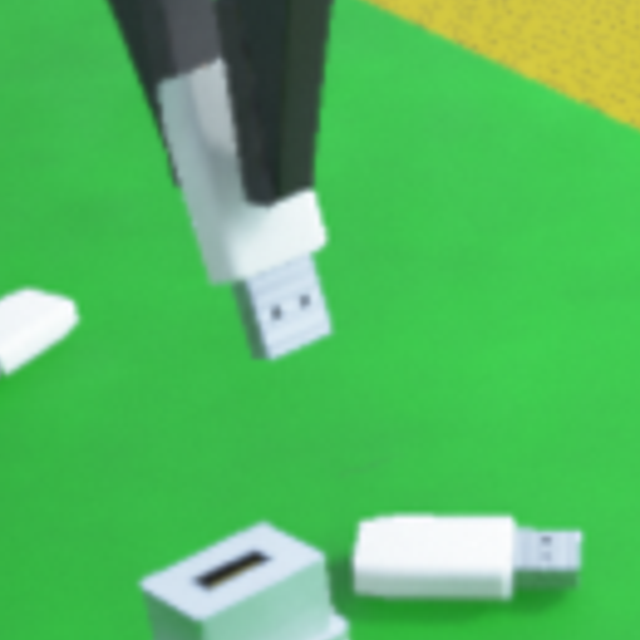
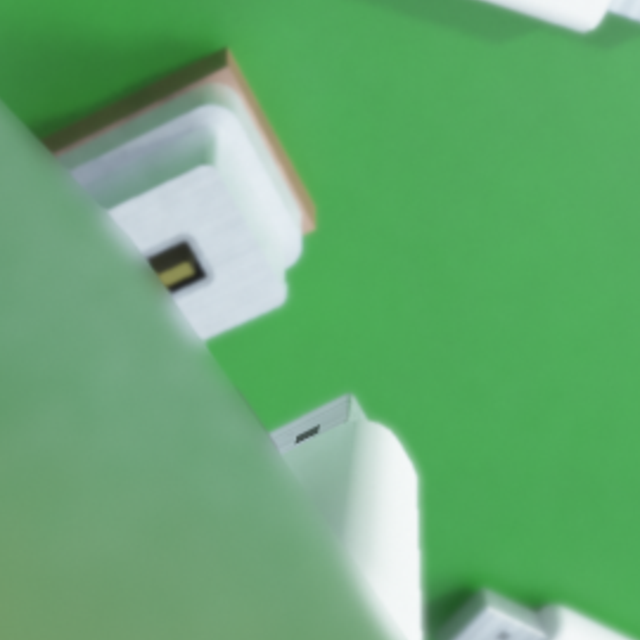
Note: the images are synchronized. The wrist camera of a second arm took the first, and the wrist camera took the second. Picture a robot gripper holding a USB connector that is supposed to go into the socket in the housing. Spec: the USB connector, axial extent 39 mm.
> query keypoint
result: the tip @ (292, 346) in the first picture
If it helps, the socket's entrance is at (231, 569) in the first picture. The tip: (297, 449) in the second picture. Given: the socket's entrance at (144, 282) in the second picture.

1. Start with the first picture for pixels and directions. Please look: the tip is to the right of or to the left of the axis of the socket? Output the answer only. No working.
Right

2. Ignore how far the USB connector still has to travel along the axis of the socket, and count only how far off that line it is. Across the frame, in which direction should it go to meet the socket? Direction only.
left

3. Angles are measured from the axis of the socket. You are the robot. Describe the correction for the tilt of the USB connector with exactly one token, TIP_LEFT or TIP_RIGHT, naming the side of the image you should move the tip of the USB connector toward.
TIP_LEFT

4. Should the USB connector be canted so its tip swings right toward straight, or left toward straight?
Left

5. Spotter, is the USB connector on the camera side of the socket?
No

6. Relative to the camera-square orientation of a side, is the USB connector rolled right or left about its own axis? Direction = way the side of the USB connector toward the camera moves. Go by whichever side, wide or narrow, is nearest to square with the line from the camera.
Right

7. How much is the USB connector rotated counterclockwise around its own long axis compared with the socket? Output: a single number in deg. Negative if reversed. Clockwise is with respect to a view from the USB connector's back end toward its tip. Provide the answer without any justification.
4

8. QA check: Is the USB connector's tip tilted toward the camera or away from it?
The tip is tilted 12° toward the camera.
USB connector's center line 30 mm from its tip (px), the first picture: (232, 136)
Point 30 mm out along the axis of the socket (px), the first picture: (199, 391)
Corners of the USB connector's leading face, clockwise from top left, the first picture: (252, 361), (314, 333), (332, 332), (270, 360)
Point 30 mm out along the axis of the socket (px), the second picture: (113, 443)
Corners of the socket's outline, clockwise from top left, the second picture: (80, 288), (186, 238), (209, 277), (103, 326)
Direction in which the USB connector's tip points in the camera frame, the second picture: [0.11, -0.20, 0.97]
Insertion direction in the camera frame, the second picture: [0.00, -0.41, 0.91]
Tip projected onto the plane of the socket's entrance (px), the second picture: (288, 269)
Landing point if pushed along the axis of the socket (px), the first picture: (321, 545)

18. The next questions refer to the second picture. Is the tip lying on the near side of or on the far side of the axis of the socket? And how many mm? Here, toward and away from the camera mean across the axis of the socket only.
Near side, 3 mm

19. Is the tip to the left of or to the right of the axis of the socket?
Right

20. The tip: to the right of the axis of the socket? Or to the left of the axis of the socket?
Right
